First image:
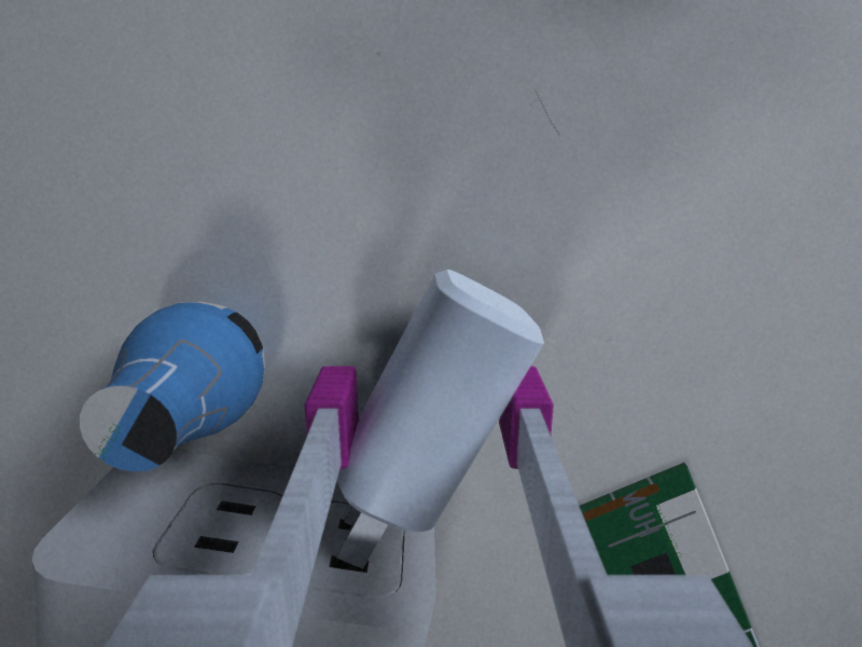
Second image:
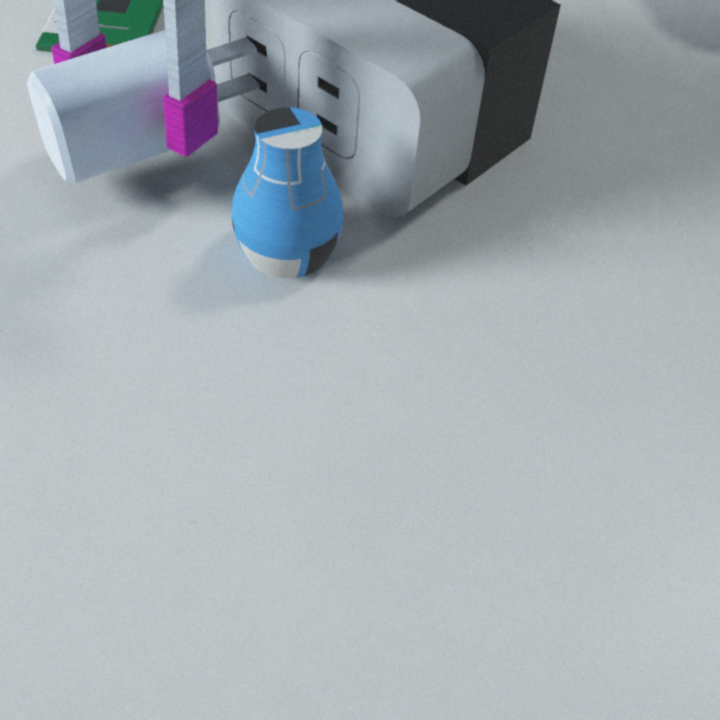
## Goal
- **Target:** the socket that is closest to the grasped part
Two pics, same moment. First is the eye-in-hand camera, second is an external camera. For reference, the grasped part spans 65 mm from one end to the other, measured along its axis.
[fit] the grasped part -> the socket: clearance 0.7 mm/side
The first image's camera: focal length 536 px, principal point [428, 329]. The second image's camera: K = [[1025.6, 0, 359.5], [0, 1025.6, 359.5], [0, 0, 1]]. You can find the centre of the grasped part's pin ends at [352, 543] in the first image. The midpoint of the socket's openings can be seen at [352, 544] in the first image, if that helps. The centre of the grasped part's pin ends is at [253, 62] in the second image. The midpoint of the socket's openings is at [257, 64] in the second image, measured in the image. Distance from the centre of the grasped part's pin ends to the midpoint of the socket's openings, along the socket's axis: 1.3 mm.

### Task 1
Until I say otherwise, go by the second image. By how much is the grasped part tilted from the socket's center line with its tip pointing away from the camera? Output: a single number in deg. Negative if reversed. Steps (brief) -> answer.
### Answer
If it were straight, the grasped part would be seen about 55° from end-on
It's seen about 70° from end-on
Its rear end leans 70 - 55 = 15° farther from the camera, so its tip points closer to the camera
=> -15
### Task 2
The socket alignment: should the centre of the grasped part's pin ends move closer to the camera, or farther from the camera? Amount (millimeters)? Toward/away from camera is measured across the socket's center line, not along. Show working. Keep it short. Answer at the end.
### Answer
The second image: tip at [253, 62], socket at [257, 64]
The first image: tip at [352, 543], socket at [352, 544]
Let g be the gap along the axis, d the offset away from the second image's camera, and s the offset downward in the second image
s ≈ -1.0 mm
In the second image it looks 0.5 mm out along the axis: 0.82 g + 0.58 d = 0.5
In the first image it looks -0.1 mm across the axis (right is positive): 0.75 d - 0.67 s = -0.1
Solving: g = 1.3 mm, d = -1.0 mm
=> 1.0 mm farther
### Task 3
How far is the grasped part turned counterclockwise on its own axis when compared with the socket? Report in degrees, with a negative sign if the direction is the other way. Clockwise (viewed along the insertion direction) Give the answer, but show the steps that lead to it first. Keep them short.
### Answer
Across its tip, its midline runs from [252, 42] to [255, 82]
Matched to the socket, that would run from [252, 41] to [255, 82]
So it's rolled about 0°
=> 0
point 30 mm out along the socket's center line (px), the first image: [372, 430]
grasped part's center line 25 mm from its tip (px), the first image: [402, 455]
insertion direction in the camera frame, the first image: [-0.19, 0.94, 0.30]
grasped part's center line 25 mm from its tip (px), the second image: [177, 88]
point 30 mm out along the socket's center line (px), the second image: [181, 105]
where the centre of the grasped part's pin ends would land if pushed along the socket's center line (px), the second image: [257, 60]
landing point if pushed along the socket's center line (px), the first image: [351, 548]
